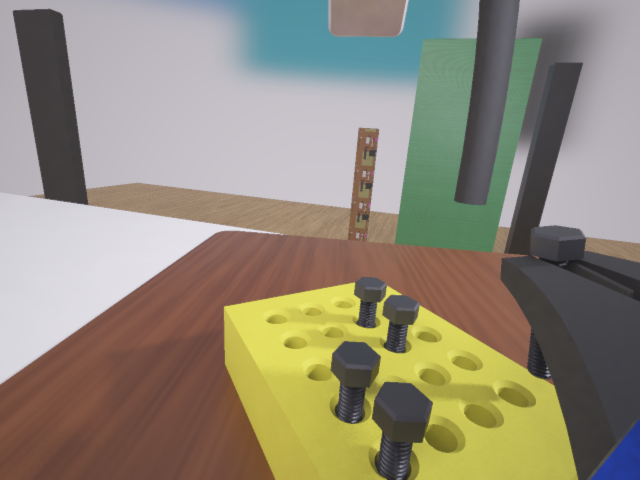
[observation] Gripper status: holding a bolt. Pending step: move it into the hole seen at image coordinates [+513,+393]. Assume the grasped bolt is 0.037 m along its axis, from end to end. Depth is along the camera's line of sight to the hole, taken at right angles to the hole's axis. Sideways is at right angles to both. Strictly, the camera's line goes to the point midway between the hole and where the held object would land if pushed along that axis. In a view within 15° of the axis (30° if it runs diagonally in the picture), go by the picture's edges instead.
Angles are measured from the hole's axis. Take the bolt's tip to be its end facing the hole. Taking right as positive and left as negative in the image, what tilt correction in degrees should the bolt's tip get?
-7°
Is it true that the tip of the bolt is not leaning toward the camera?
Yes
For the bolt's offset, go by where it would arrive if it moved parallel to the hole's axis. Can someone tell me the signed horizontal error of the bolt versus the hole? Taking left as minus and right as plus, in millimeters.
+4 mm
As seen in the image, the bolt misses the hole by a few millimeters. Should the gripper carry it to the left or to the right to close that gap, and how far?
To the left, 4 mm
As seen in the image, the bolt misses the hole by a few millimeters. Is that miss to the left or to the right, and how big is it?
To the right, 4 mm
